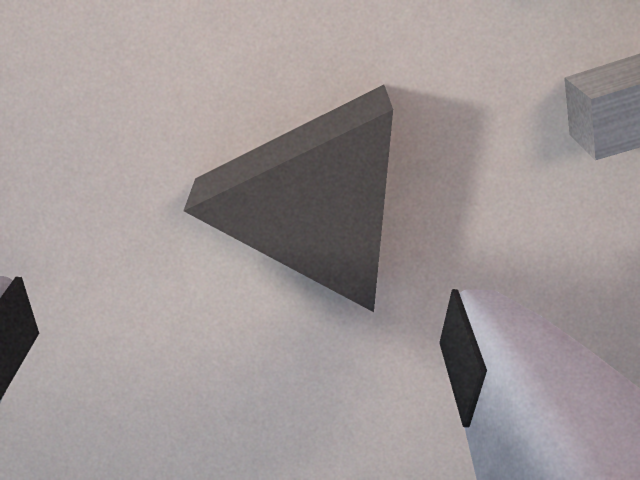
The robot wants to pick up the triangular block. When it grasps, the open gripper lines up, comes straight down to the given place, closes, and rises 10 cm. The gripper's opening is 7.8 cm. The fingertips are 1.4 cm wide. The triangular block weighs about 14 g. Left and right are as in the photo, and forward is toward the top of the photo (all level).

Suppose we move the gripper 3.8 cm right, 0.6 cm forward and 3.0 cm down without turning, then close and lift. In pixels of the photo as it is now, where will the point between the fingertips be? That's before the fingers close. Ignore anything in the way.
(416, 202)

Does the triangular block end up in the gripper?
No

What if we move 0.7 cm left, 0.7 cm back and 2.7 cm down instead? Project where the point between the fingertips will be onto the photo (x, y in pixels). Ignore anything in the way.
(226, 259)

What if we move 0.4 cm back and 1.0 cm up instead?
(238, 362)
